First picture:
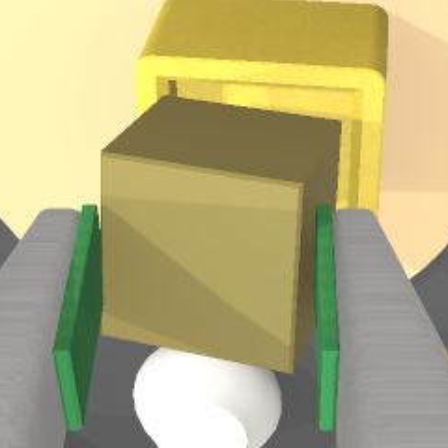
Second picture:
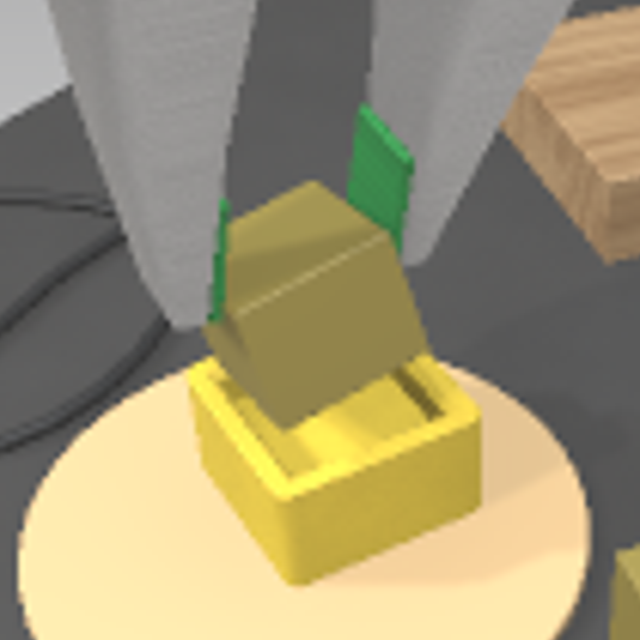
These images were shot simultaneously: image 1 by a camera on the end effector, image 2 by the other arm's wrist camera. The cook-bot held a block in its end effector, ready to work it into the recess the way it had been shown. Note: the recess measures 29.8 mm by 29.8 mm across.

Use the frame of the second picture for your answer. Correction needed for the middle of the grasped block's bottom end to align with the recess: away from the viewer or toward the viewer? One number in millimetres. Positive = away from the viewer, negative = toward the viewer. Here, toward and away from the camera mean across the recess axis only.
-0.2
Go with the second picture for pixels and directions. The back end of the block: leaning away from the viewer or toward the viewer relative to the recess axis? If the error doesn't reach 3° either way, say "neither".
away
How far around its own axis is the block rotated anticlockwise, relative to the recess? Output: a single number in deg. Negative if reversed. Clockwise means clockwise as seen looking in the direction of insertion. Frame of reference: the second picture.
0.0
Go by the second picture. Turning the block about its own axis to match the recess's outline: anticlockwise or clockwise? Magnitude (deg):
0.0°
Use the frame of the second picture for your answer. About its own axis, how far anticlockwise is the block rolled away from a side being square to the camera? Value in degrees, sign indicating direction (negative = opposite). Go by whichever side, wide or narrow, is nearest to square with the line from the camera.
14.3
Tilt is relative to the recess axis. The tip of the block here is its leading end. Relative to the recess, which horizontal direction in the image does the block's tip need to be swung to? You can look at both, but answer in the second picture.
Left
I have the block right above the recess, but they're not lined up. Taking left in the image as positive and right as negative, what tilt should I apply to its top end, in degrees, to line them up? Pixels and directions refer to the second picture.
-13.4°
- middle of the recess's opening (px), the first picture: (258, 168)
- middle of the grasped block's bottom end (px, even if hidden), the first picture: (248, 191)
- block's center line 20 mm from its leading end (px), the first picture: (207, 248)
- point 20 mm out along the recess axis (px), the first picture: (242, 246)
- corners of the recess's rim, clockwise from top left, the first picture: (166, 85), (352, 97), (345, 246), (173, 233)
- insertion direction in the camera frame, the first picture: [0.11, -0.46, 0.88]
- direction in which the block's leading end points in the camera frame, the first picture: [0.27, -0.26, 0.93]
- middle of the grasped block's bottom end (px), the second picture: (322, 359)
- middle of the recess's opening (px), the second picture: (330, 390)
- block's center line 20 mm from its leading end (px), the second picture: (285, 266)
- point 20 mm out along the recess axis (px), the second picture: (322, 302)
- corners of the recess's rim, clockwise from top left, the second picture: (218, 373), (364, 316), (446, 408), (292, 471)
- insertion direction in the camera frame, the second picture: [0.03, 0.67, 0.74]
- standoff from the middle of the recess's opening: 7.1 mm
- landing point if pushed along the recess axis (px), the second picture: (325, 390)
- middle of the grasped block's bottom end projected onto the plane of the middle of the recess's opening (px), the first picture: (254, 165)
